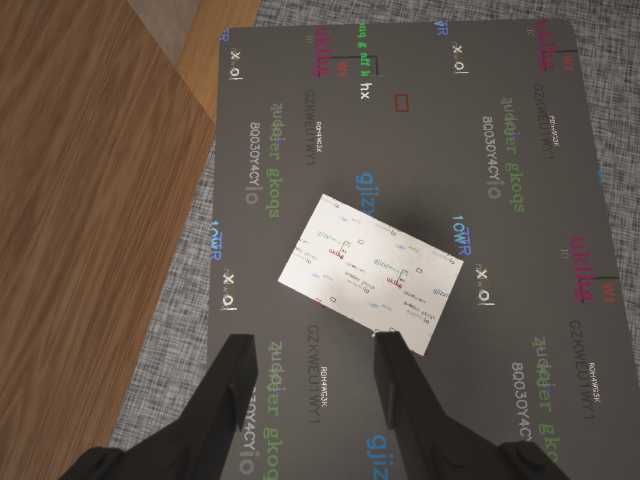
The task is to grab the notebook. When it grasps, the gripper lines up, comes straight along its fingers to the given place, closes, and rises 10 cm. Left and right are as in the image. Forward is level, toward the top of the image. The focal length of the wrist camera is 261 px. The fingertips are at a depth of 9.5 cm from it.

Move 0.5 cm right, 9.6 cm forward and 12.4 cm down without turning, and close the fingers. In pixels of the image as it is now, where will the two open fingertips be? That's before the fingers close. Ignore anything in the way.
(300, 200) and (349, 199)

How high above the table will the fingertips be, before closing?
1.2 cm

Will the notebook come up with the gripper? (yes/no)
no

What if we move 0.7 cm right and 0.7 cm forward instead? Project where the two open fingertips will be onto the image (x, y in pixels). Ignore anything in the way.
(276, 332) and (392, 330)

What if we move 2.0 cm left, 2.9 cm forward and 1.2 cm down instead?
(219, 275) and (319, 273)

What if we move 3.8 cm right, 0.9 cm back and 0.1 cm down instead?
(361, 379) and (479, 377)

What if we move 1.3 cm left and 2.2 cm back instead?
(218, 417) and (339, 415)

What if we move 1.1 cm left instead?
(227, 352) and (344, 350)

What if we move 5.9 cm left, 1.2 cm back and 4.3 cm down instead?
(164, 354) and (246, 352)

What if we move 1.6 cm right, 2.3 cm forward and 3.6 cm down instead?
(307, 287) and (390, 285)

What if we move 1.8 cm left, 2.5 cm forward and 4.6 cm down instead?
(247, 283) and (324, 281)
